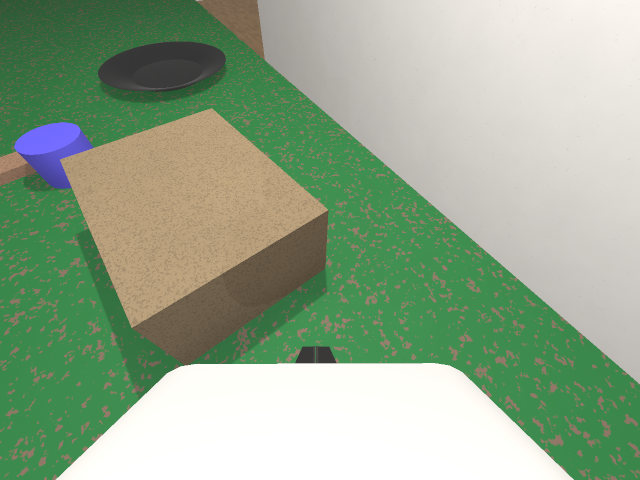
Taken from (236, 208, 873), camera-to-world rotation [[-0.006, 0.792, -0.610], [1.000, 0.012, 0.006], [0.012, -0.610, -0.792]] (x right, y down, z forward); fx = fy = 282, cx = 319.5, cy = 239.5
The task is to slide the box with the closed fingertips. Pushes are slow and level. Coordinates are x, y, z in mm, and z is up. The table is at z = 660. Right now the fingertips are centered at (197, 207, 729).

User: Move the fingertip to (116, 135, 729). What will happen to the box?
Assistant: It slides along with almost no turn.
